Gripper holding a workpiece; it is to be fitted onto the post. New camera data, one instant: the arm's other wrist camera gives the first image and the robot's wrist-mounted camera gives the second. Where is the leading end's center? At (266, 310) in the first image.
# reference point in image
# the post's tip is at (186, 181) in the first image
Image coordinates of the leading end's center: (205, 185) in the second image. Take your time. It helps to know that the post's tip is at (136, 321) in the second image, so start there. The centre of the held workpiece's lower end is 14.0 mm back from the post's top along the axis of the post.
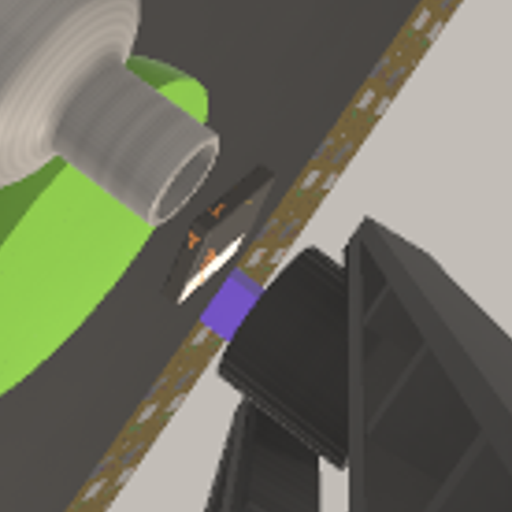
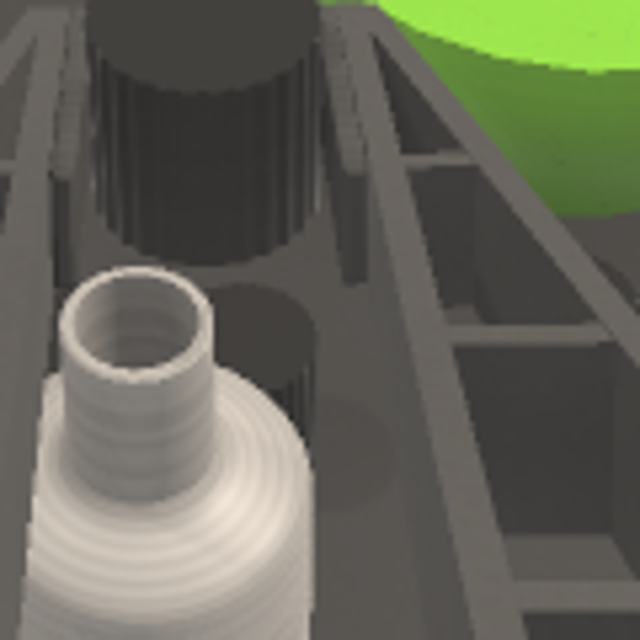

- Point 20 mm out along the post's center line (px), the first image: (348, 303)
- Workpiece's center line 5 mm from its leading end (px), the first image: (307, 341)
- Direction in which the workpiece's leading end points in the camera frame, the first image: [-0.79, -0.56, 0.25]
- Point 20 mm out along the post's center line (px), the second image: (128, 107)
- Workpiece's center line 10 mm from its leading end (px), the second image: (203, 71)
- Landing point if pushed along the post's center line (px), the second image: (208, 333)
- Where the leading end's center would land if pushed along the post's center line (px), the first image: (154, 224)
